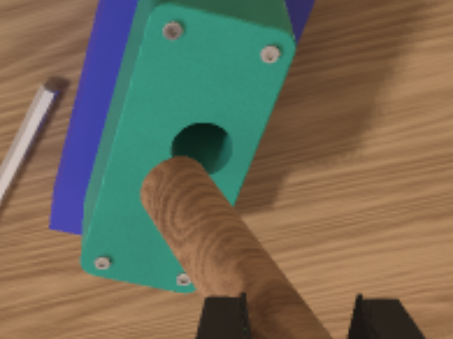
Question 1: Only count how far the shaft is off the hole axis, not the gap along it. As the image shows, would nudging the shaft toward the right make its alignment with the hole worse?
No

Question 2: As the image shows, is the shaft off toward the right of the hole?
No

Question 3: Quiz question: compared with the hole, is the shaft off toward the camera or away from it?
Toward it

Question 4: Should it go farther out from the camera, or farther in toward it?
Farther out from the camera, 11.0 mm.

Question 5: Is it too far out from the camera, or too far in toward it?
Too far in toward the camera, 11.0 mm.

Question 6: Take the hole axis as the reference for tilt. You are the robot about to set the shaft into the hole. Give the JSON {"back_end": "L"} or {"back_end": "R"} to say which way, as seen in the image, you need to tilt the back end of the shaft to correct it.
{"back_end": "L"}

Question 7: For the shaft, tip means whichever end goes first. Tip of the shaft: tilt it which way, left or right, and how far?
19.8° to the right
